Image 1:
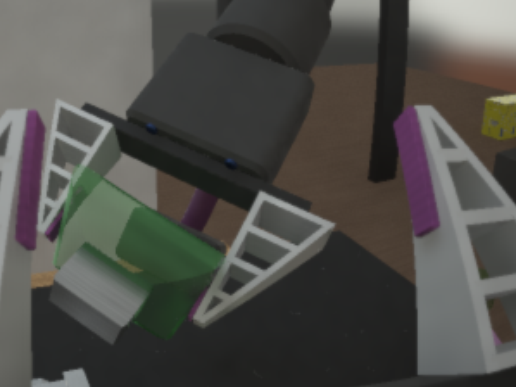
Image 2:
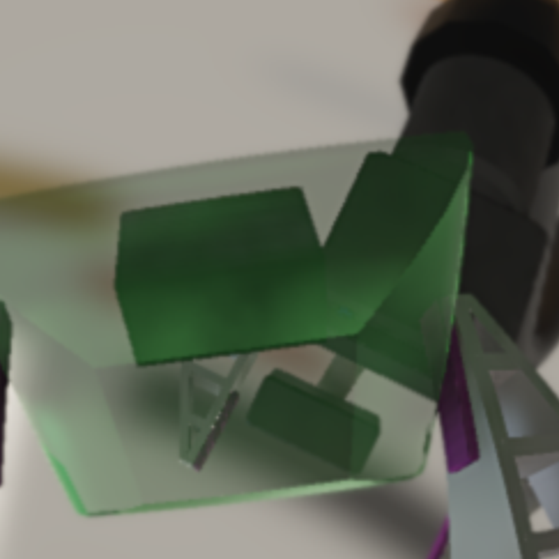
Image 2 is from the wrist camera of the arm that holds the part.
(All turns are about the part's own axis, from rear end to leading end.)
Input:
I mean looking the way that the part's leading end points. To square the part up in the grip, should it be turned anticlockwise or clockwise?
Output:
clockwise

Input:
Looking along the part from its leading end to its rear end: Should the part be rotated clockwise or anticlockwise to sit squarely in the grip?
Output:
anticlockwise

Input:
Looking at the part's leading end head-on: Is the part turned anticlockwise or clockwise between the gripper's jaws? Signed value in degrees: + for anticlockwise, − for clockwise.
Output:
-11

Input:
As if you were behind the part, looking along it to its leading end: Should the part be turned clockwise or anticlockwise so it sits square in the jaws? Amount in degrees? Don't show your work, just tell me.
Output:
clockwise, 11°
